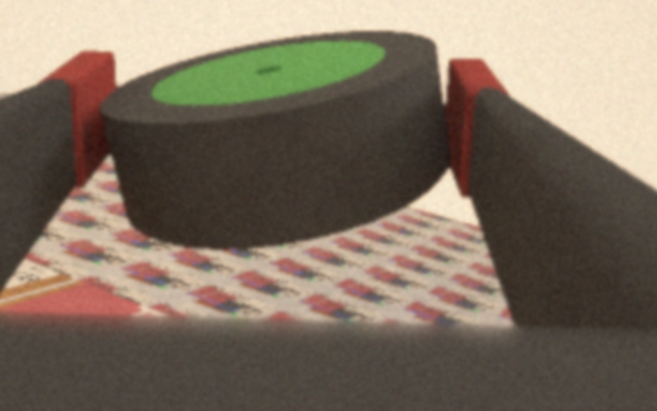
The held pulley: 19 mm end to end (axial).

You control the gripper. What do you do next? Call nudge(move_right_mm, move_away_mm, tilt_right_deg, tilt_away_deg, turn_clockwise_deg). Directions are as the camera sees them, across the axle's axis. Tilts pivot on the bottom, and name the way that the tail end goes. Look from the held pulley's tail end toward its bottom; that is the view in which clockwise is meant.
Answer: nudge(-2.9, -3.2, 20, 9, 0)
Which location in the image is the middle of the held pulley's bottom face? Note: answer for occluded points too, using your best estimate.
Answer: (288, 180)
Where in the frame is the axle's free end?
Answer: (244, 320)
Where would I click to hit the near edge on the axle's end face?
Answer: (243, 325)
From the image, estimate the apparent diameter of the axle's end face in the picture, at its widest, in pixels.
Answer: 24 px
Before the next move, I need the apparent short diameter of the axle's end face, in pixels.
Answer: 9 px
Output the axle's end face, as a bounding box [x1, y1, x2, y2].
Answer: [232, 316, 255, 325]
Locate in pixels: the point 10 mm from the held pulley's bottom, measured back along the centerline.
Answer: (277, 123)
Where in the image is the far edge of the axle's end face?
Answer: (245, 316)
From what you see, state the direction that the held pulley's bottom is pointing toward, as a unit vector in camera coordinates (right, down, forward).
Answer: [0.17, 0.94, 0.28]
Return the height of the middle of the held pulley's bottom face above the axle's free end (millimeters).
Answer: 24 mm
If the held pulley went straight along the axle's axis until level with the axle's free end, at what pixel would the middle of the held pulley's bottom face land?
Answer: (262, 317)
